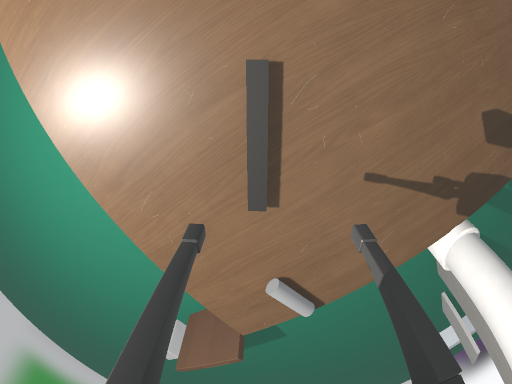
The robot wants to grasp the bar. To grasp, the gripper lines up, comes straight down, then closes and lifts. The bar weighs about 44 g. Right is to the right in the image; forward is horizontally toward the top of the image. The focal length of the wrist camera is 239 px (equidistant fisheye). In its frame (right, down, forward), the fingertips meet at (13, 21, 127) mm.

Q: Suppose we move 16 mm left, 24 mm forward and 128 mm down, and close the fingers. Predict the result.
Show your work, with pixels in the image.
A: Open fingertips: (215, 137) and (296, 137)
Their height above the table: 12 mm
Way in: clear.
The fingers overlap it by 3 mm from their tips.
Width at the pads: 20 mm
Once gripped, the pads press on it head-on.
Weight: about 44 g
Center of mass: (257, 138), 3 mm horizontally from the middle of where it's gripped
The pads can hold that.
Answer: It's held firmly, and lifts cleanly.

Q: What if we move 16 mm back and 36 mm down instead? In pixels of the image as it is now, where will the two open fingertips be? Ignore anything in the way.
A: (218, 220) and (331, 220)

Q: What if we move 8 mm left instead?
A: (190, 229) and (337, 230)
